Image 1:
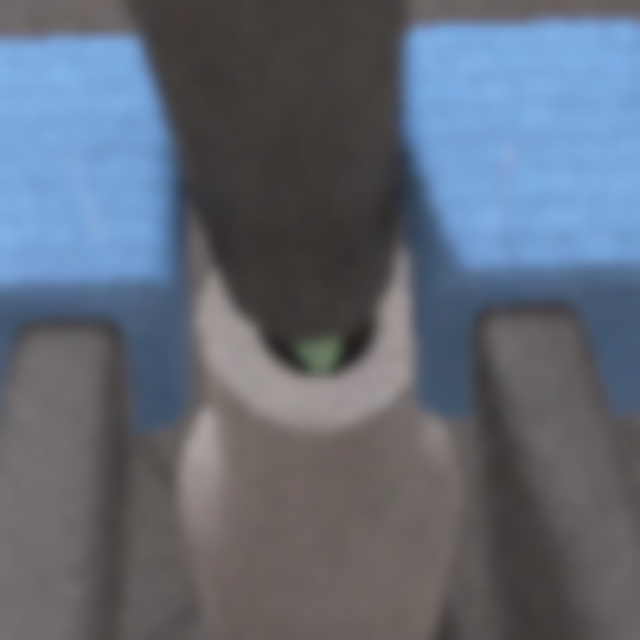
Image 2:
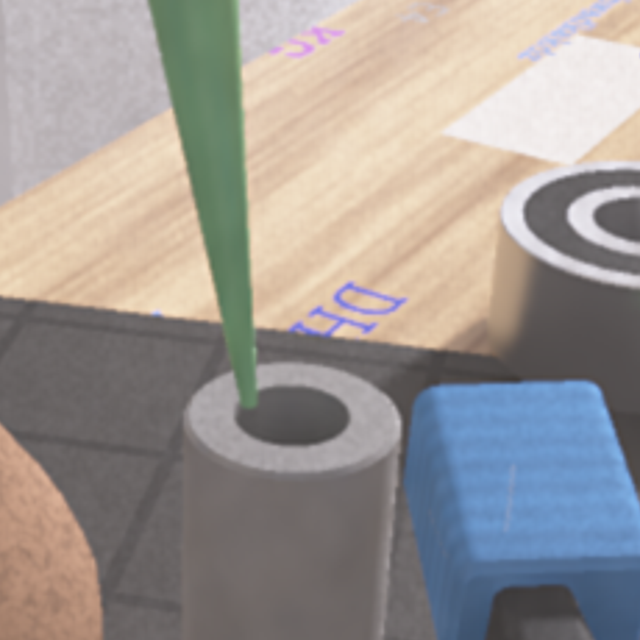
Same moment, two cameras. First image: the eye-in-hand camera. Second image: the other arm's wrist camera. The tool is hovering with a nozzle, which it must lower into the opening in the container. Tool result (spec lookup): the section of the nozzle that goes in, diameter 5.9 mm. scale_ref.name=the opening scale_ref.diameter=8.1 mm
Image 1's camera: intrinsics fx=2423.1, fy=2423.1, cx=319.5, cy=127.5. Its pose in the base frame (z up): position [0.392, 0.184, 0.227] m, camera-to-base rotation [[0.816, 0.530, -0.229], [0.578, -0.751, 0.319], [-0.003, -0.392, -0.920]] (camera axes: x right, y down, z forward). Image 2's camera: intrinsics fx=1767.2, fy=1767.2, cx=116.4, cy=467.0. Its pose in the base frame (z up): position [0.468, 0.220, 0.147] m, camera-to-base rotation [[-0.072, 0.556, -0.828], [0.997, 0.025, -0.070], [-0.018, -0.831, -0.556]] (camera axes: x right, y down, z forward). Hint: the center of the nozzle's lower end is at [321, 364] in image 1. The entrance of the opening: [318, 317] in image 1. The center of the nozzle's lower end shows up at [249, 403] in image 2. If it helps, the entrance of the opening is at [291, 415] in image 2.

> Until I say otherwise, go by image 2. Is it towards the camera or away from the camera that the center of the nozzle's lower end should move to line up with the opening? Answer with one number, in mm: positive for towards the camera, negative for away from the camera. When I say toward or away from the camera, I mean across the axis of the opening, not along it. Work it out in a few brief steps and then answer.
Image 2: lower end at [249, 403], opening at [291, 415]
Image 1: lower end at [321, 364], opening at [318, 317]
Let g be the gap along the axis, d the offset away from image 2's camera, and s the offset to the right in image 2
s ≈ -2.9 mm
In image 2 it looks 0.7 mm out along the axis: 0.85 g + 0.53 d + 0.01 s = 0.7
In image 1 it looks 0.2 mm across the axis (right is positive): -0.8 d + 0.6 s = 0.2
Solving: g = 2.4 mm, d = -2.4 mm
Final answer: -2.4
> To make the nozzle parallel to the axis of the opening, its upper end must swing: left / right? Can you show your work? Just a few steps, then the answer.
Lower end at [249, 403]
20 mm back along its center line: [212, 136]
If it were straight, that would be at [256, 124]
The difference has a component of 43.6 px left
At about 16.47 px/mm, that's 43.6 / 16.47 = 2.6 mm
Its upper end leans asin(2.6 / 20) = 7° that way, so its lower end points right
Final answer: right
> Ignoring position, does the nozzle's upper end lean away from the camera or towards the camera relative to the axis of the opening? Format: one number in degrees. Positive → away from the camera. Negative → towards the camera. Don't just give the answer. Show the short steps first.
If it were straight, the nozzle would be seen about 58° from end-on
It's seen about 55° from end-on
Its upper end leans 58 - 55 = 3° towards the camera, so its lower end points away from the camera
Final answer: -3
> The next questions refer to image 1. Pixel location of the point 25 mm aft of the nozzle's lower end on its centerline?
[311, 288]
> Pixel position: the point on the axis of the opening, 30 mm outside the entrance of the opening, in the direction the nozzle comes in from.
[316, 130]
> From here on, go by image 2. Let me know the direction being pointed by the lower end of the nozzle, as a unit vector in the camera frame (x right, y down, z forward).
[0.16, 0.79, 0.60]
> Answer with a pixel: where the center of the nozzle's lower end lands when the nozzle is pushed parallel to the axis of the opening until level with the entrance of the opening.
[248, 432]
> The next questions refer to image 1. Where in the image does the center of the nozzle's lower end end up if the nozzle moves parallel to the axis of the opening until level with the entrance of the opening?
[321, 375]
